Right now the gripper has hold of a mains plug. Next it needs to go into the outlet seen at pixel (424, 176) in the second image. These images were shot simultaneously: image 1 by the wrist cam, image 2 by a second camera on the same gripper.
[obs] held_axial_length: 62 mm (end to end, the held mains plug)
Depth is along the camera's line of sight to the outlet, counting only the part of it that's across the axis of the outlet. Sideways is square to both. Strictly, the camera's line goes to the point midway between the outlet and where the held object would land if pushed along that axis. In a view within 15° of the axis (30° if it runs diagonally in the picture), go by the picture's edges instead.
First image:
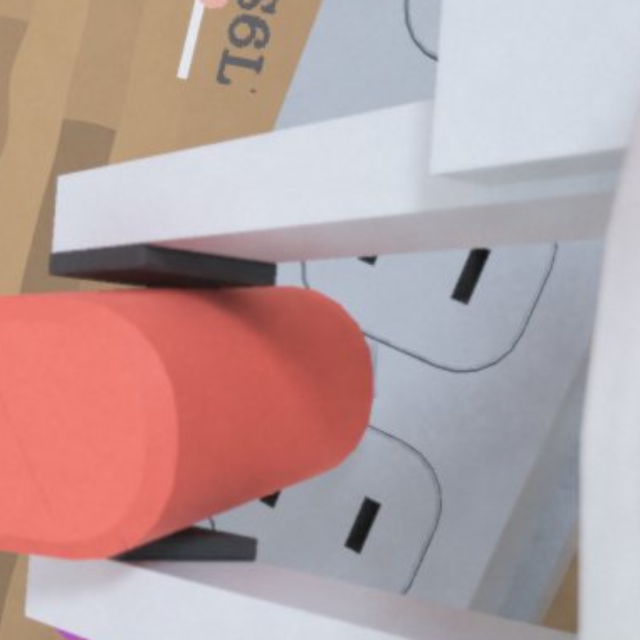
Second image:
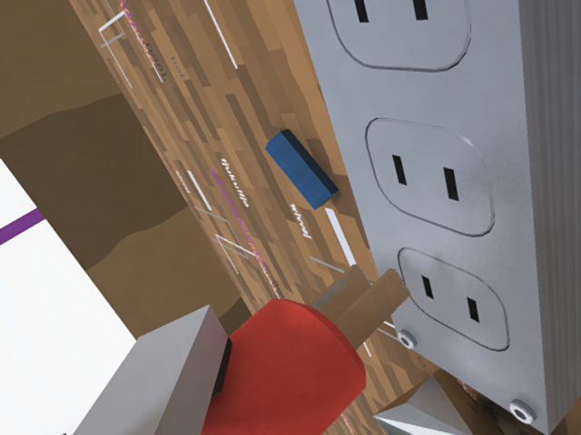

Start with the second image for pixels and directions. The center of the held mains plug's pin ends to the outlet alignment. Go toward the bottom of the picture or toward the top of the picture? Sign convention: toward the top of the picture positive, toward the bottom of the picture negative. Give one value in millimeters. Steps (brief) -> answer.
Tip at (381, 277), outlet at (424, 176)
Gap along the axis ≈ 15.4 mm
Pushed straight in, it lands at (431, 234)
Its miss has a component of 48.7 px toward the bottom of the picture
Scale that way ≈ 4.97 px/mm
Offset = 48.7 / 4.97 = 9.8 mm
Final answer: 9.8
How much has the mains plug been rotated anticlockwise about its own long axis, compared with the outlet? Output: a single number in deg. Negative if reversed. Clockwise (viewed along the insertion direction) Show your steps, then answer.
Across its tip, its midline runs from (373, 265) to (389, 289)
Matched to the outlet, that would run from (377, 266) to (385, 287)
So it's rolled about 21° anticlockwise
Final answer: 21
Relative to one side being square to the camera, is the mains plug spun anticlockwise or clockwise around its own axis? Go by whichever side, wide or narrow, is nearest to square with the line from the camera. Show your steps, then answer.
Across its tip, its midline runs from (373, 265) to (389, 289)
Square to the camera, that would run from (370, 265) to (392, 288)
So it's rolled about 28° clockwise
Final answer: Clockwise
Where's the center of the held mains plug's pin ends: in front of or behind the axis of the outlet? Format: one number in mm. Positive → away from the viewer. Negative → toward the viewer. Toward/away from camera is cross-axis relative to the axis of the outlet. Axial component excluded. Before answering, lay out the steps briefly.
The second image: tip at (381, 277), outlet at (424, 176)
The first image: tip at (318, 366), outlet at (422, 254)
Let g be the gap along the axis, d the offset away from the second image's camera, and s the offset downward in the second image
s ≈ 9.8 mm
In the second image it looks 18.9 mm out along the axis: 0.81 g + 0.59 d - 0.04 s = 18.9
In the first image it looks 9.2 mm out along the axis: 0.31 g + 0.81 d - 0.5 s = 9.2
Solving: g = 15.4 mm, d = 11.5 mm
Final answer: 11.5
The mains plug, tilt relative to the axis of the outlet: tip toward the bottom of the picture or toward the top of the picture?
Up
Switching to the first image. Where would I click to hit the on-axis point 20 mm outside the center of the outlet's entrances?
(366, 246)
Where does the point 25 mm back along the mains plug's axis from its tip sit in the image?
(224, 385)
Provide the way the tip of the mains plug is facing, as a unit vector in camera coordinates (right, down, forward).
[0.51, -0.08, 0.86]
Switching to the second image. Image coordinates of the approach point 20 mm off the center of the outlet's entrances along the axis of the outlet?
(351, 234)
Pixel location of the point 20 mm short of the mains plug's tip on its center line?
(311, 345)
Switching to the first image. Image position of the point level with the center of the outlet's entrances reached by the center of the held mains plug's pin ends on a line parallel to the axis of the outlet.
(365, 363)
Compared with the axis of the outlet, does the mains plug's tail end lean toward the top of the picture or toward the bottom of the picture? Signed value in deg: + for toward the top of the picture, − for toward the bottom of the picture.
-3
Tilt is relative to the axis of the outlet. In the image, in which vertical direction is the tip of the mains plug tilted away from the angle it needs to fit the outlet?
Up
